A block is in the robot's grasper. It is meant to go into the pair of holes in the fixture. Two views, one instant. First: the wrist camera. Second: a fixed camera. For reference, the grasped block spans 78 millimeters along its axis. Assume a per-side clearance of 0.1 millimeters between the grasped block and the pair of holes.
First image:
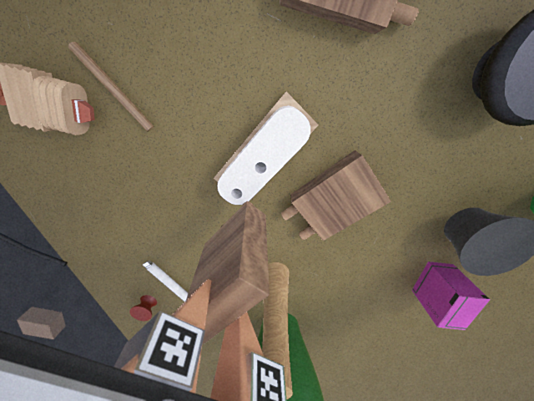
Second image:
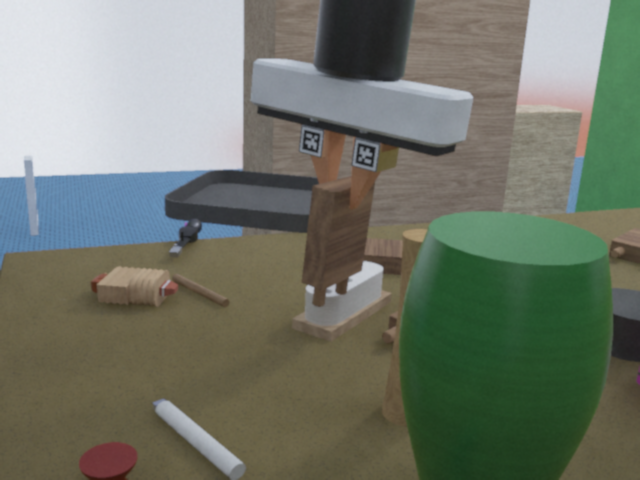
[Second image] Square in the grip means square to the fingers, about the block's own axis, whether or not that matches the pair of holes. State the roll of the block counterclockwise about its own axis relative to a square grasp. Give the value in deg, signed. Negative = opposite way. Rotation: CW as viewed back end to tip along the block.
0.0
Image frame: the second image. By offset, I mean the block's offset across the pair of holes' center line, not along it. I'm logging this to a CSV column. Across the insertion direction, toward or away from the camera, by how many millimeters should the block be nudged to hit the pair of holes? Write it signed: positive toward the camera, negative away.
-29.7
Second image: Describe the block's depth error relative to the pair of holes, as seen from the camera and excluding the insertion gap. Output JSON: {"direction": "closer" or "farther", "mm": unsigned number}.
{"direction": "closer", "mm": 29.7}
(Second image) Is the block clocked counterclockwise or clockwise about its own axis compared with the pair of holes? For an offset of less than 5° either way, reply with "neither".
neither
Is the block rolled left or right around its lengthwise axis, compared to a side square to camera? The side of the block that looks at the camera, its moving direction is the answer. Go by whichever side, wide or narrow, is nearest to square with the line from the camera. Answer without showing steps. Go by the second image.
Left
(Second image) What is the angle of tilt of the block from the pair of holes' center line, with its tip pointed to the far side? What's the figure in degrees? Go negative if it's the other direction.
1.3
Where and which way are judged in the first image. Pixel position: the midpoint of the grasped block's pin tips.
(236, 217)
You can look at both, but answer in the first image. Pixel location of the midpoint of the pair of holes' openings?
(248, 181)
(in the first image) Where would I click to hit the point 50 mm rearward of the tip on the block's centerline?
(227, 266)
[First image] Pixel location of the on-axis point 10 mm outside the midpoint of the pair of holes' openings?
(246, 186)
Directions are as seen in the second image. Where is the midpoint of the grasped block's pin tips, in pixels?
(329, 298)
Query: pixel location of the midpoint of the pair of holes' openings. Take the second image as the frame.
(337, 285)
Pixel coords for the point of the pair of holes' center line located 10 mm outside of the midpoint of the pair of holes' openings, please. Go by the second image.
(337, 272)
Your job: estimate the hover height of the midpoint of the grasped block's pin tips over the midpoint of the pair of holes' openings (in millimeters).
2.7 mm
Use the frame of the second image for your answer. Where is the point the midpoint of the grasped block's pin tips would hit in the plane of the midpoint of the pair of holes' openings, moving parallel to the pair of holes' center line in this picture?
(329, 302)
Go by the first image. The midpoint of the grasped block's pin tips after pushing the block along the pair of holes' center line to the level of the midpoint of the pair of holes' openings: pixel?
(236, 215)
